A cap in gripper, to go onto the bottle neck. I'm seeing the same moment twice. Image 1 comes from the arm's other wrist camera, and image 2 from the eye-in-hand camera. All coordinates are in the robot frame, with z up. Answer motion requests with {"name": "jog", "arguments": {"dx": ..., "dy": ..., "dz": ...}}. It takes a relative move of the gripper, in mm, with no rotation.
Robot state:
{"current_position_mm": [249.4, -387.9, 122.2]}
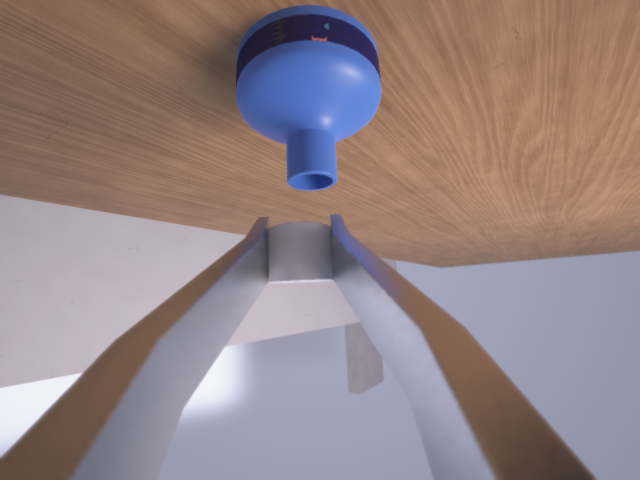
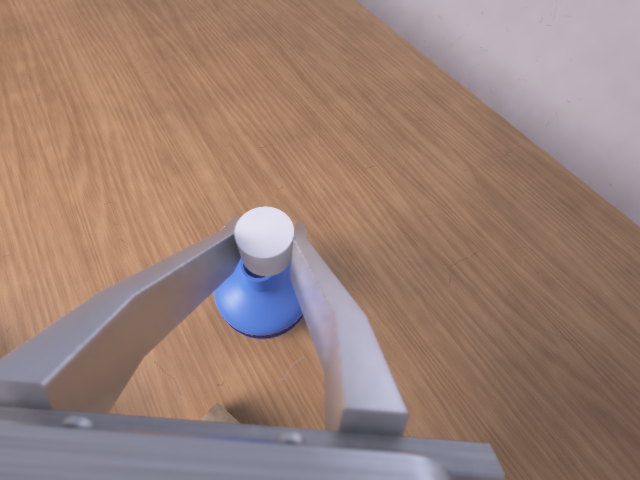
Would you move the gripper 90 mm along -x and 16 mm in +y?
{"name": "jog", "arguments": {"dx": -90.0, "dy": 16.0, "dz": 0.0}}
